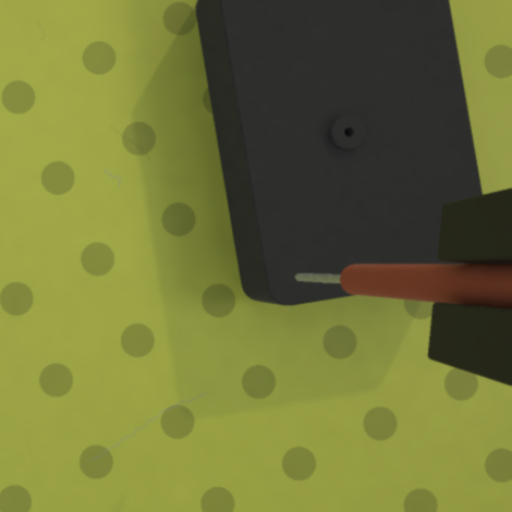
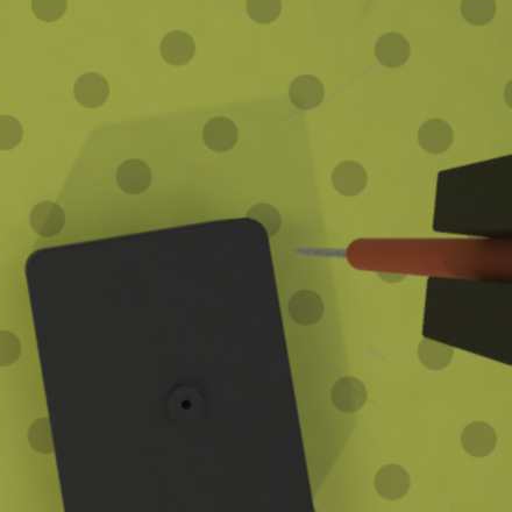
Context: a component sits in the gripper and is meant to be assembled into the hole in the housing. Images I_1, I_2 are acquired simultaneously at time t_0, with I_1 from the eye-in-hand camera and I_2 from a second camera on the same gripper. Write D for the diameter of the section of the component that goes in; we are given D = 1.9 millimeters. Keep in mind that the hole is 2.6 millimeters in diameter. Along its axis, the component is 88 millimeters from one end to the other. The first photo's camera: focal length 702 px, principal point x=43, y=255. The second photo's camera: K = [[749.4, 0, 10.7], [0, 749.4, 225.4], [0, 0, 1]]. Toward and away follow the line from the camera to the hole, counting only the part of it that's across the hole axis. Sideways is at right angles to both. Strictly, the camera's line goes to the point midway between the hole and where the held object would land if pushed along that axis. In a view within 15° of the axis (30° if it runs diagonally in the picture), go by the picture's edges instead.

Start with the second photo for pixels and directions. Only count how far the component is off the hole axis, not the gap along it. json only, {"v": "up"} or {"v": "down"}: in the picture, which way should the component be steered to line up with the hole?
{"v": "down"}
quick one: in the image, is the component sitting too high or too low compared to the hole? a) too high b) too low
a
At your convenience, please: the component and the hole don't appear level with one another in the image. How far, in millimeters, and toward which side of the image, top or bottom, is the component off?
Toward the top, 43.8 mm
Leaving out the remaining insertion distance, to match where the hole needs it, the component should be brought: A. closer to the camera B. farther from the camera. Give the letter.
A
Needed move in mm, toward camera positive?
4.6 mm
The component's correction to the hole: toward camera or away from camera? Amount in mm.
Toward camera, 4.6 mm.
